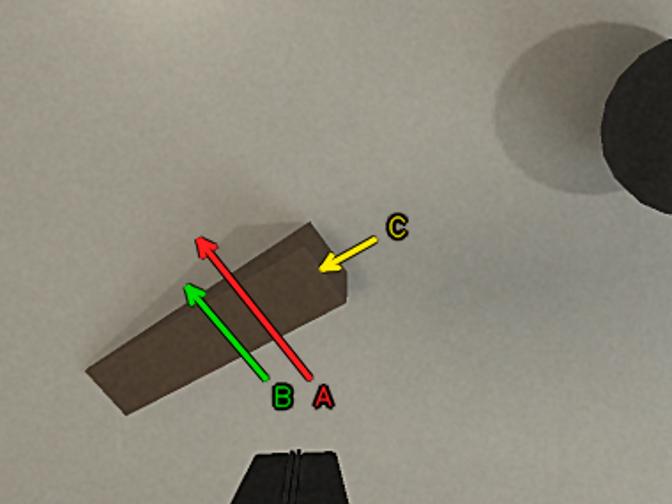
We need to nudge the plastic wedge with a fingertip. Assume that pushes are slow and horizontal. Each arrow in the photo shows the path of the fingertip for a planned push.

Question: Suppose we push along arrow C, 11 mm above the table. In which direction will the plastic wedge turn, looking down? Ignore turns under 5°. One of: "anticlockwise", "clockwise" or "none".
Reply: none

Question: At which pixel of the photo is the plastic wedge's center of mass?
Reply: (241, 311)

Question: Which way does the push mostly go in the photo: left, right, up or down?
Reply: left

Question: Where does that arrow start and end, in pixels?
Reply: From (374, 239) to (322, 268)
